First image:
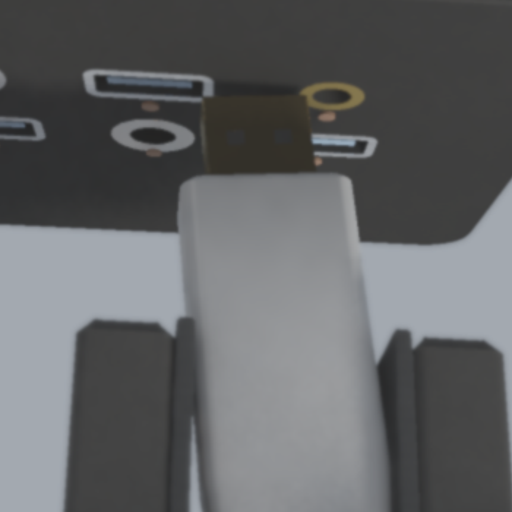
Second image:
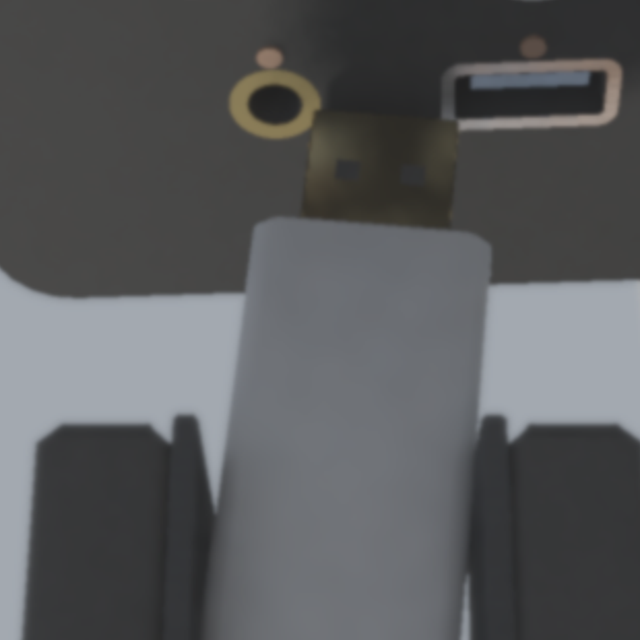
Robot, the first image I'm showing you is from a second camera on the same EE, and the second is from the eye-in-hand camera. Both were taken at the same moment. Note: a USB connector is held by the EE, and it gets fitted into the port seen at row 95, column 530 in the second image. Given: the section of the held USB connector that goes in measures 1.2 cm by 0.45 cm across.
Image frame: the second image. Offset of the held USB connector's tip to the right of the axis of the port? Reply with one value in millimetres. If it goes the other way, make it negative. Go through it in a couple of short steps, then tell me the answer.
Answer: Tip at (386, 128), port at (530, 95)
Gap along the axis ≈ 2.1 mm
Pushed straight in, it lands at (385, 110)
Its miss has a component of 145.1 px left
Scale that way ≈ 12.11 px/mm
Offset = 145.1 / 12.11 = 12.0 mm
Final answer: -12.0

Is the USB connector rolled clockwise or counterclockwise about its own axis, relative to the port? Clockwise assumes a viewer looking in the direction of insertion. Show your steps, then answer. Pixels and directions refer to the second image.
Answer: Across its tip, its midline runs from (313, 122) to (458, 134)
Matched to the port, that would run from (314, 124) to (458, 132)
So it's rolled about 3° clockwise
Final answer: clockwise

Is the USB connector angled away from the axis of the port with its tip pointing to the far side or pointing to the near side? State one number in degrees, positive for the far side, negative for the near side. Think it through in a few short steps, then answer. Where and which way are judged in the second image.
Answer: Tip at (386, 128)
30 mm back along its center line: (350, 461)
If it were straight, that would be at (392, 421)
The difference has a component of 46.3 px to the far side
At about 7.87 px/mm, that's 46.3 / 7.87 = 5.9 mm
Its rear end leans asin(5.9 / 30) = 11° that way, so its tip points to the near side
Final answer: -11

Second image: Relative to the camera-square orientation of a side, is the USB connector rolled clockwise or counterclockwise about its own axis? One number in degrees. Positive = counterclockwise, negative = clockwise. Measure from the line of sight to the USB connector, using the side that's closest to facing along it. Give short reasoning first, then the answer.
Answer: Across its tip, its midline runs from (313, 122) to (458, 134)
Square to the camera, that would run from (313, 120) to (458, 136)
So it's rolled about 3° counterclockwise
Final answer: 3

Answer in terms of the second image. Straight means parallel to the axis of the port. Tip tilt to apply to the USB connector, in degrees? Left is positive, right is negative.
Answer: +7°

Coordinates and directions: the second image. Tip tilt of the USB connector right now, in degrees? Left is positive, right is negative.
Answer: -7°

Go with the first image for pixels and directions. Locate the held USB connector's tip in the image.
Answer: (252, 105)

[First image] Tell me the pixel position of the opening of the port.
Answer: (149, 85)

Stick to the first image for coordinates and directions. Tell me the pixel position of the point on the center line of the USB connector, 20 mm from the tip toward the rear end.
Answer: (269, 261)

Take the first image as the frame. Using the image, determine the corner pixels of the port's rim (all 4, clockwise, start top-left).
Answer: (92, 73), (204, 79), (203, 97), (95, 91)

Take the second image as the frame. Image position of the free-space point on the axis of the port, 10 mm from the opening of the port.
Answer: (538, 183)

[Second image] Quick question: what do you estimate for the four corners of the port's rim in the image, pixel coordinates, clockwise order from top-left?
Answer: (454, 74), (608, 68), (604, 114), (454, 120)

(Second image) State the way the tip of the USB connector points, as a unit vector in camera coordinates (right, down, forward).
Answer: [0.10, -0.93, 0.36]

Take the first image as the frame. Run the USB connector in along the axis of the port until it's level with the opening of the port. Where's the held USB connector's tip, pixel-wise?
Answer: (253, 88)

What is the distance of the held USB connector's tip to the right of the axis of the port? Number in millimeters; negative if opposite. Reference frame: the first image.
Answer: 11.9
